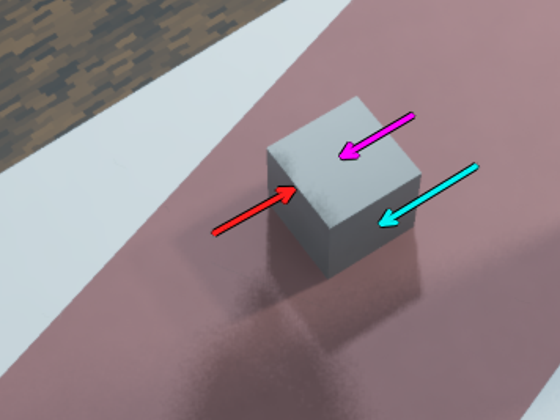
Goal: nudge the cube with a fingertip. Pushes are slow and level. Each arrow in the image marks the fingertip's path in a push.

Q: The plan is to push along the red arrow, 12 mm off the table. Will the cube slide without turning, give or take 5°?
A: No.
